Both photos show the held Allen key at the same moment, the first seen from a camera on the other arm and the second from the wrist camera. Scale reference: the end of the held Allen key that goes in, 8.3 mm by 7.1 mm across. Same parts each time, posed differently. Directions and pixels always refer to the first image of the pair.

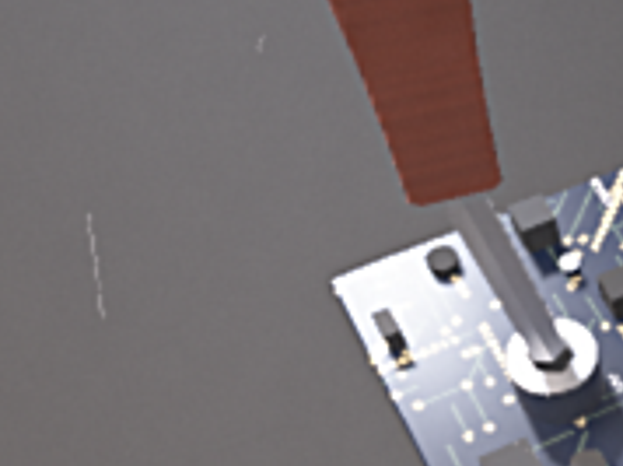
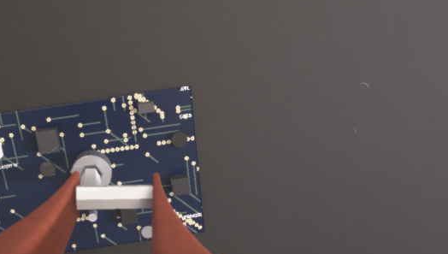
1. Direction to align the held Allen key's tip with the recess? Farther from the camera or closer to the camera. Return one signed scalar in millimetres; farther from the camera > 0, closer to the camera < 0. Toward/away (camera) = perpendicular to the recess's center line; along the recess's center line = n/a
0.1
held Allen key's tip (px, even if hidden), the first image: (547, 347)
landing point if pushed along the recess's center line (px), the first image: (550, 355)
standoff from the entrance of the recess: 2.5 mm

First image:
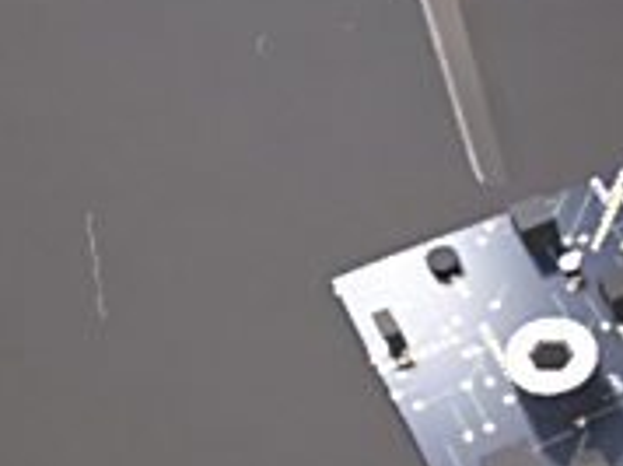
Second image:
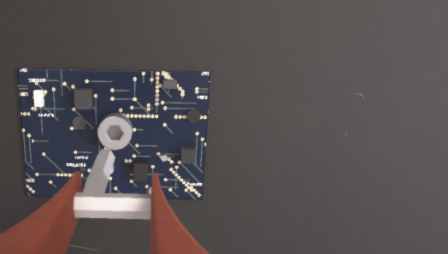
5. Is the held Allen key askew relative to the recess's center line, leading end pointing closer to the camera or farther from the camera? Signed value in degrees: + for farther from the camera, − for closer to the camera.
0
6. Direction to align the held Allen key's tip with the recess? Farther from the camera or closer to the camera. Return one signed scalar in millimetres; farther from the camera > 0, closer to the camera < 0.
0.0
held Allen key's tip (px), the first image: (499, 172)
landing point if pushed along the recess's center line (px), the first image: (551, 354)
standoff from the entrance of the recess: 46.1 mm

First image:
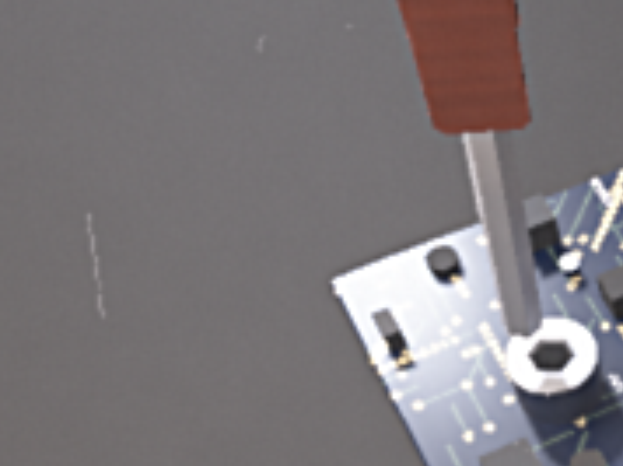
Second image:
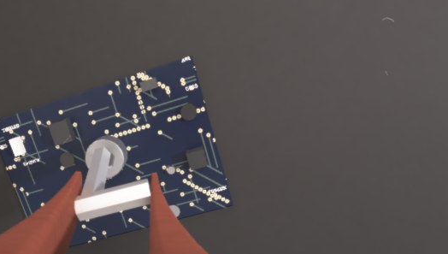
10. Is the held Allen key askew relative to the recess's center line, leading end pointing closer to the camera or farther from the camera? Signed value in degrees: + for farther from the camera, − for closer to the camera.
-8
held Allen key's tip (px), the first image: (523, 327)
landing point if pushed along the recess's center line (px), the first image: (531, 354)
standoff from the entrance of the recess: 8.0 mm

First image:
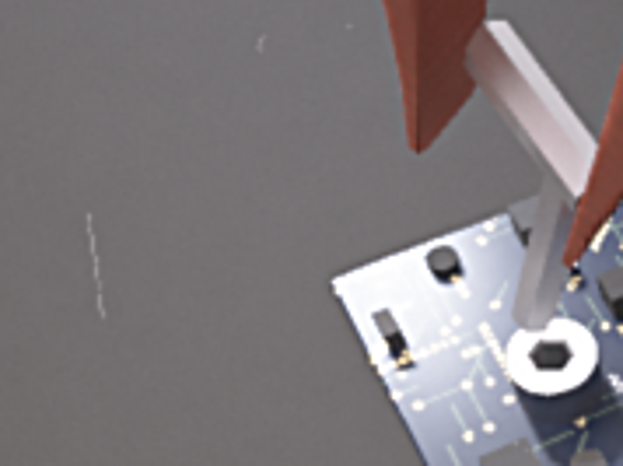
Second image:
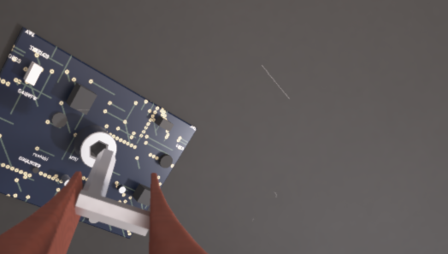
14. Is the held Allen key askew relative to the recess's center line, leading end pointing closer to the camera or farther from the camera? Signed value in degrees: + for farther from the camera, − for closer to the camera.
24
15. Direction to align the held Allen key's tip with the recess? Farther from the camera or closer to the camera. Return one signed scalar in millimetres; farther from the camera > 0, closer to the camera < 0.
3.2
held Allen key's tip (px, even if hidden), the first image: (532, 316)
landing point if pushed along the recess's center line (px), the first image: (548, 368)
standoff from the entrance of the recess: 15.4 mm

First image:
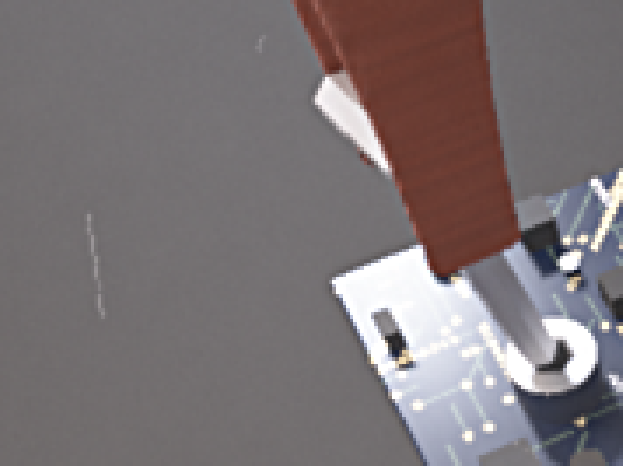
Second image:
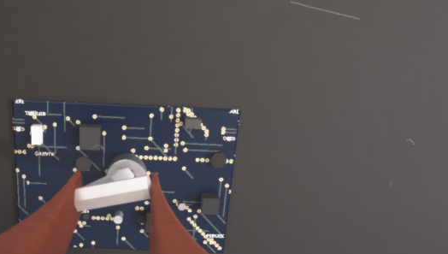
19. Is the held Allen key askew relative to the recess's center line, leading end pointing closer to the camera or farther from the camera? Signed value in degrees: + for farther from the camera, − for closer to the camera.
12
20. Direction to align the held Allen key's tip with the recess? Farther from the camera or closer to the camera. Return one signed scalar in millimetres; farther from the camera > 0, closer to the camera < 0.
0.6
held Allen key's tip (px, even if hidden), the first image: (538, 349)
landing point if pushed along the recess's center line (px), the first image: (540, 359)
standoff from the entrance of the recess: 2.9 mm
